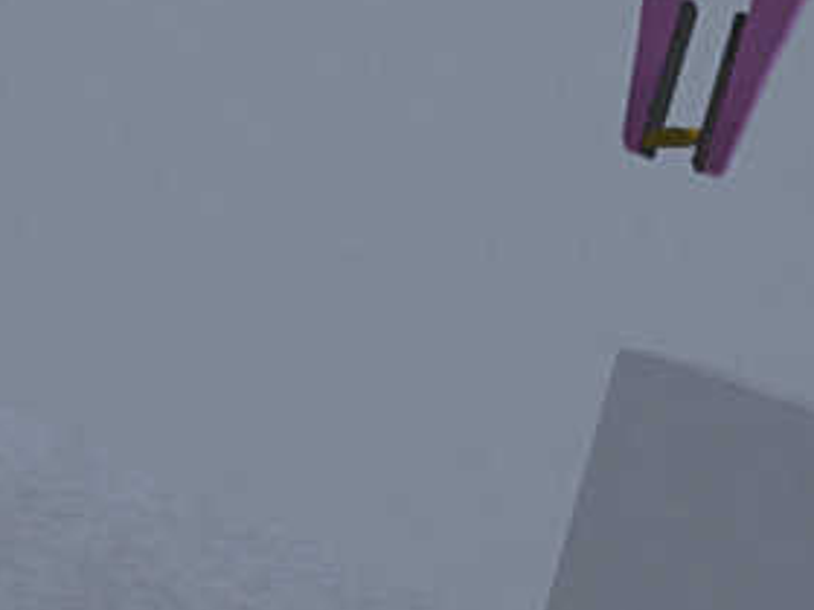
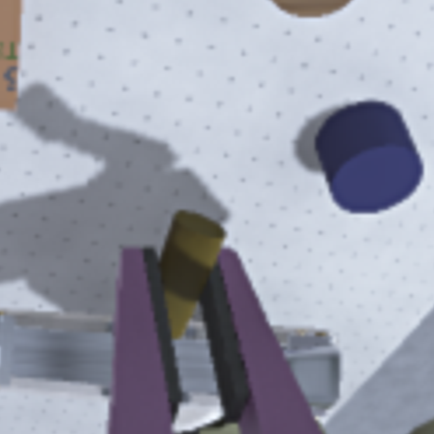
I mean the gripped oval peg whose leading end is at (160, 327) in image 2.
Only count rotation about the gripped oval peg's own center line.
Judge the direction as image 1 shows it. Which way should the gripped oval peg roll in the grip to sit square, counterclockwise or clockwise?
clockwise
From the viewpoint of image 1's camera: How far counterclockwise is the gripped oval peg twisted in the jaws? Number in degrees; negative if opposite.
+27
